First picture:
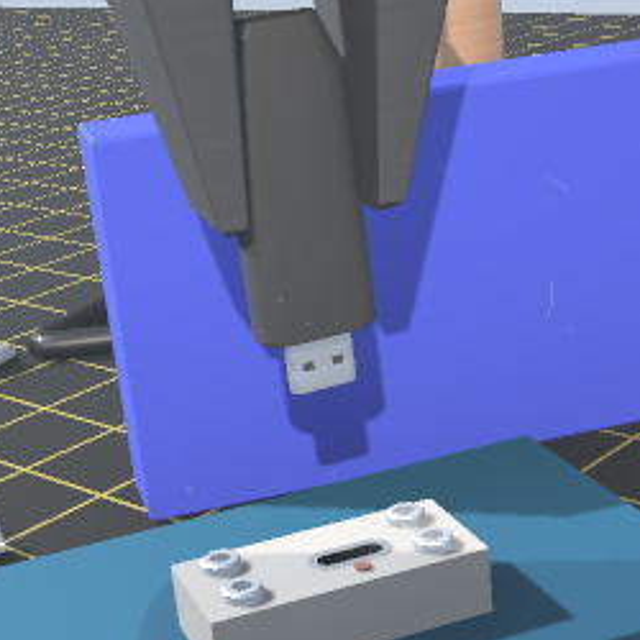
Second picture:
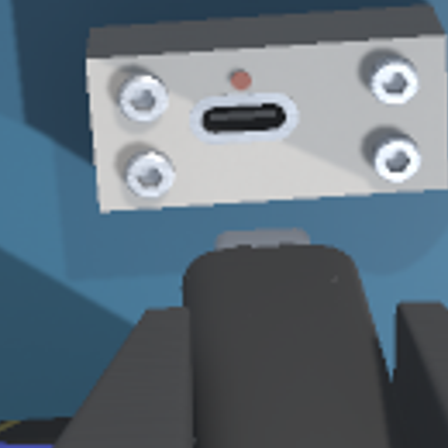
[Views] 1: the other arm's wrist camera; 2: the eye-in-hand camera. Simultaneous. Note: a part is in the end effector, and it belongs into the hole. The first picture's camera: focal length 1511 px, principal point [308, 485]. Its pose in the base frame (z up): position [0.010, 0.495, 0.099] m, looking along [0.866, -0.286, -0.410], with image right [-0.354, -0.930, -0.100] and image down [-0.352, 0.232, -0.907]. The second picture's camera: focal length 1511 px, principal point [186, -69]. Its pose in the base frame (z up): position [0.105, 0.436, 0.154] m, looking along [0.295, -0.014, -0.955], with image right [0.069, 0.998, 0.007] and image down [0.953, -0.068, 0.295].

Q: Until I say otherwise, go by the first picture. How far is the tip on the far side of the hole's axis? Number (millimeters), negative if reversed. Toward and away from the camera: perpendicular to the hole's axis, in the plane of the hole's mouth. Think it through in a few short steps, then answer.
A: The first picture: tip at [323, 385], hole at [350, 554]
The second picture: tip at [262, 241], hole at [243, 118]
Let g be the gap along the axis, d the offset away from the first picture's camera, and s the offset to the right in the first picture
s ≈ -1.1 mm
In the first picture it looks 20.5 mm out along the axis: 0.89 g + 0.45 d = 20.5
In the second picture it looks 10.8 mm out along the axis: 0.41 g + 0.85 d - 0.34 s = 10.8
Solving: g = 22.3 mm, d = 1.5 mm
=> 1.5
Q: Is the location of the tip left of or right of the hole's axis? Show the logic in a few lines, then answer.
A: Tip at [323, 385], hole at [350, 554]
Gap along the axis ≈ 22.2 mm
Pushed straight in, it lands at [340, 549]
Its miss has a component of 9.1 px left
Scale that way ≈ 7.96 px/mm
Offset = 9.1 / 7.96 = 1.1 mm
=> left
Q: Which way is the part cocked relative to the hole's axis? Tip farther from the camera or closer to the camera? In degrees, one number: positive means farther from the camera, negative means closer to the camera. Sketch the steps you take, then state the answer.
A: If it were straight, the part would be seen about 69° from end-on
It's seen about 69° from end-on
Its rear end leans 69 - 69 = 0°
=> 0
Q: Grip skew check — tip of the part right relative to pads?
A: yes
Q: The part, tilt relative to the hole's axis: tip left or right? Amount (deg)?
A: 2° right
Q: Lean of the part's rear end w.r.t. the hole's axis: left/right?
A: left
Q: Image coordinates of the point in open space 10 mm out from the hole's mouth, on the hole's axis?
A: [342, 481]
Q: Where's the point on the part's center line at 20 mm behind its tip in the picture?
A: [300, 224]
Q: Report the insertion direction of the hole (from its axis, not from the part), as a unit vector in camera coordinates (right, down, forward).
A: [0.10, 0.91, 0.41]
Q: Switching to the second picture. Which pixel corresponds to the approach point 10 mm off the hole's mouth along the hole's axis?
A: [248, 161]
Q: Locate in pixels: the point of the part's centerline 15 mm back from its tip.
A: [280, 334]
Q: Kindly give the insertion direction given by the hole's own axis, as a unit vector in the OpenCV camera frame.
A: [-0.01, -0.30, 0.96]
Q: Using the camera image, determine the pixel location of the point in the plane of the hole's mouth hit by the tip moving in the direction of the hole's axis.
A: [250, 134]
